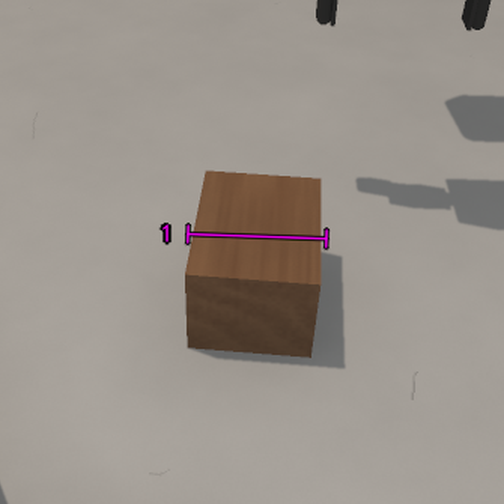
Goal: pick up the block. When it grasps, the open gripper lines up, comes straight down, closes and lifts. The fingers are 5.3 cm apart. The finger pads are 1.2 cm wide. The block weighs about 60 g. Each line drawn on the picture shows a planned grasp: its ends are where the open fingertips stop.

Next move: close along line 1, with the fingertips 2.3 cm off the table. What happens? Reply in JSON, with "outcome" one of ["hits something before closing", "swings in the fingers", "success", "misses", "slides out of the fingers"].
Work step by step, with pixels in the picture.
Open fingertips: (187, 234) and (326, 238)
Way in: clear.
The fingers overlap it by 1.4 cm from their tips.
Width at the pads: 4.5 cm
Once gripped, the pads press on it head-on.
Weight: about 60 g
Center of mass: (256, 260), 0.8 cm horizontally from the middle of where it's gripped
The pads can hold that.
Answer: {"outcome": "success"}
